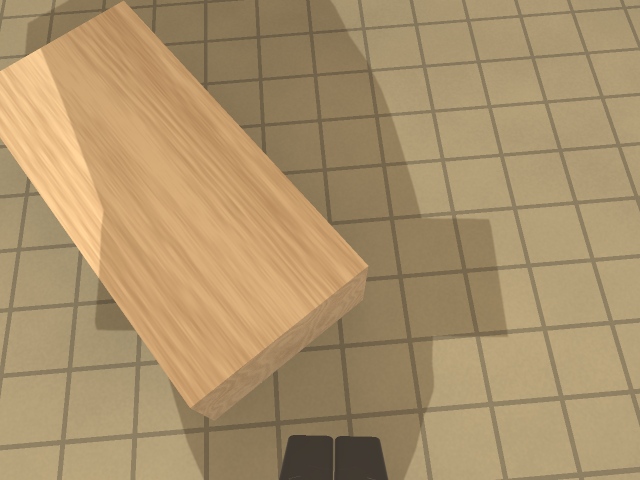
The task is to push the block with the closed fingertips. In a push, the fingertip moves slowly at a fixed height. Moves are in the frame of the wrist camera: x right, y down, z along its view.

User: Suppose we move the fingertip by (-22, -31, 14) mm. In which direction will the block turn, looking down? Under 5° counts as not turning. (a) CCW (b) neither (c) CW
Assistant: b

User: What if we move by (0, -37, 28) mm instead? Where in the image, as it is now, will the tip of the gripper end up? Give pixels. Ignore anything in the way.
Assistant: (330, 281)
